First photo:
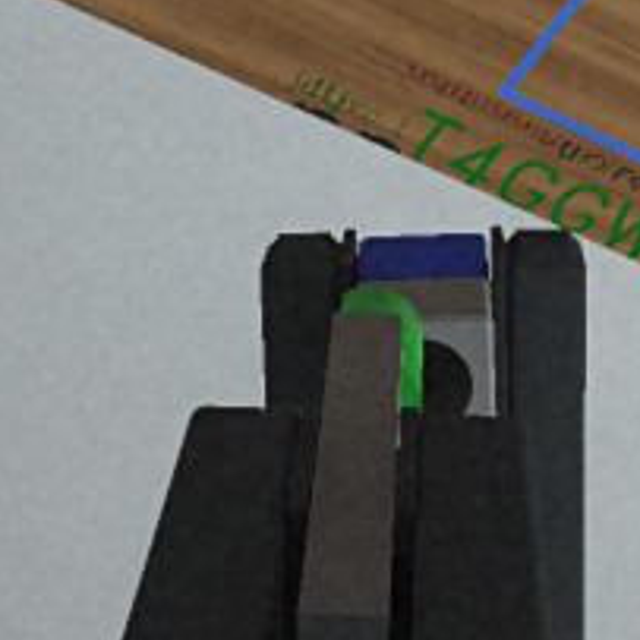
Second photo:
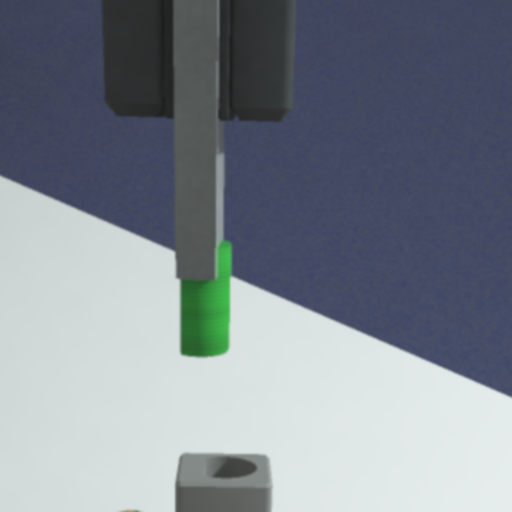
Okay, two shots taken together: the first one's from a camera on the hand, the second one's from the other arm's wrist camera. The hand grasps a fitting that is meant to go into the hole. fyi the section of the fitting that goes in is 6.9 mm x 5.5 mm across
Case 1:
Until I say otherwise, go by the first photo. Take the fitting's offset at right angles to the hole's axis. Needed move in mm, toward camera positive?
-8 mm

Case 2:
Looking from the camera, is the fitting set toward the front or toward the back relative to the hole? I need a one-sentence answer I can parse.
It is set toward the front.

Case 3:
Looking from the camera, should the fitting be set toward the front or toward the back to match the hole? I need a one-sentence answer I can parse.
It should be set toward the back.

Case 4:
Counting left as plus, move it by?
-4 mm

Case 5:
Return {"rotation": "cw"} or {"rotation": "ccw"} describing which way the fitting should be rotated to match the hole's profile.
{"rotation": "ccw"}

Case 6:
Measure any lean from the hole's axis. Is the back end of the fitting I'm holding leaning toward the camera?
No.

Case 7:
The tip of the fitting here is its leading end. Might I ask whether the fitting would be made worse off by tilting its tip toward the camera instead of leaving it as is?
Yes
